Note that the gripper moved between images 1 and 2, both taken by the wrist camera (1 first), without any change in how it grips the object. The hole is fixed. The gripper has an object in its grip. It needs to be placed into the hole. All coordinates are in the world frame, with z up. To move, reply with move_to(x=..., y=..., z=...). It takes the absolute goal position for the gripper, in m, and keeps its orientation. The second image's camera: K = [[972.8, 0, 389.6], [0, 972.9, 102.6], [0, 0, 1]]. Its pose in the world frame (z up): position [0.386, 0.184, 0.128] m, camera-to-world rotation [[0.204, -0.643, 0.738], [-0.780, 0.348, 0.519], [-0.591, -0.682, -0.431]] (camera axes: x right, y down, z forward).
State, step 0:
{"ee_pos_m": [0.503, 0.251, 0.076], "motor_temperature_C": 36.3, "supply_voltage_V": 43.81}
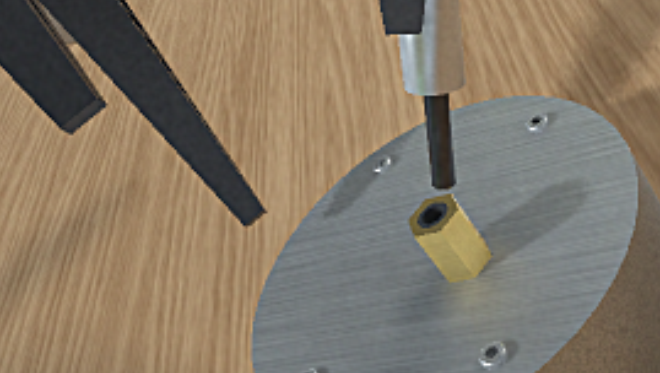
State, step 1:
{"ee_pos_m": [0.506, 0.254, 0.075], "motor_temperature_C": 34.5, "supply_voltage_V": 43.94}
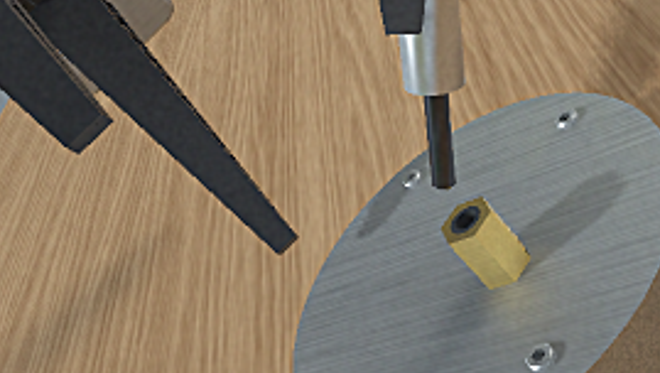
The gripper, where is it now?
[0.506, 0.254, 0.075]
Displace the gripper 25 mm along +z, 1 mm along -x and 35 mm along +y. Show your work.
Now at [0.506, 0.254, 0.075]
Move by [-0.001, 0.035, 0.025]
x: 0.506 - 0.001 = 0.505
y: 0.254 + 0.035 = 0.289
z: 0.075 + 0.025 = 0.100
Answer: move_to(x=0.505, y=0.289, z=0.100)
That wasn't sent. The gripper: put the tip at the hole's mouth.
move_to(x=0.506, y=0.256, z=0.067)
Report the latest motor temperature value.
34.5 C
